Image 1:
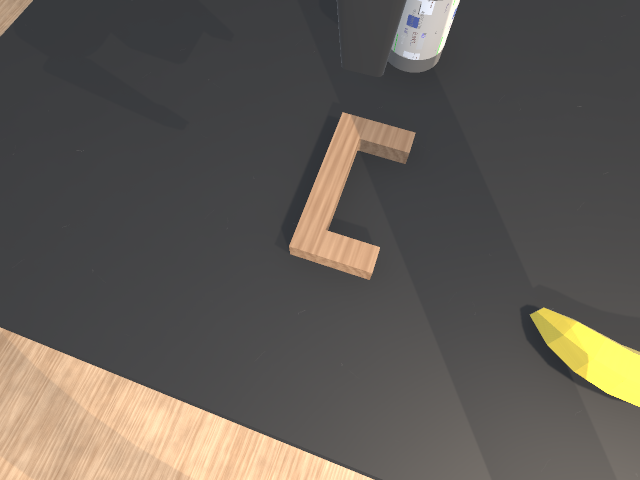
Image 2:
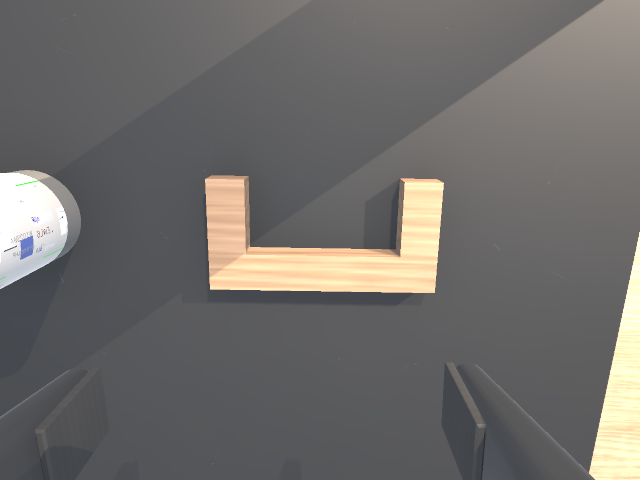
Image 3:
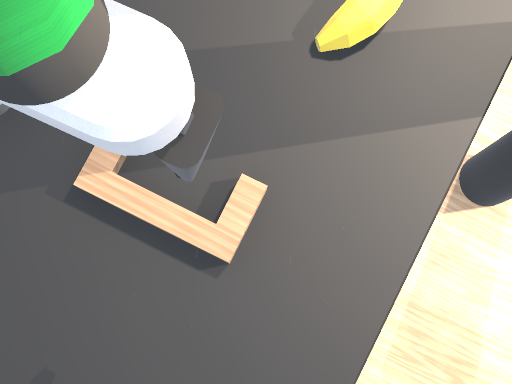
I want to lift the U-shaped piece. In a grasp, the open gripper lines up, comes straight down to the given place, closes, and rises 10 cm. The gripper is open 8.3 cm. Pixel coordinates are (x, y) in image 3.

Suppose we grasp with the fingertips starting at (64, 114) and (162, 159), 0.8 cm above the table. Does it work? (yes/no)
yes
